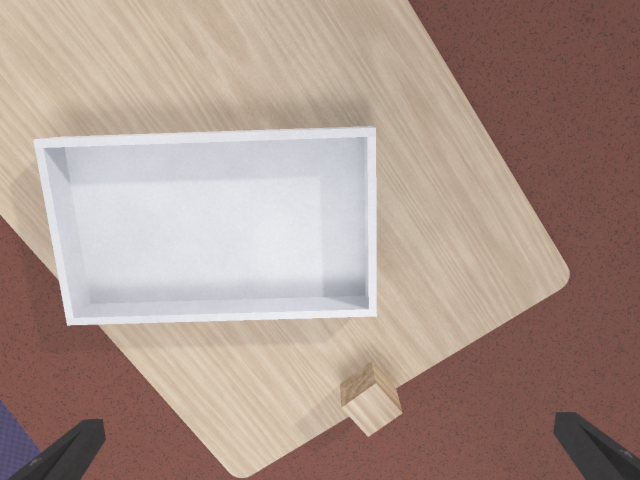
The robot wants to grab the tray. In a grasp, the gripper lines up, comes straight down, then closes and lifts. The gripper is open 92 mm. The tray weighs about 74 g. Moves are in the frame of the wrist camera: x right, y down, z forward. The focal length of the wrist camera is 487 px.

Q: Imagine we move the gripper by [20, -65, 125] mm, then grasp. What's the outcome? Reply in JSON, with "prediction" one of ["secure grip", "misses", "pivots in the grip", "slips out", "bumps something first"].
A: {"prediction": "misses"}
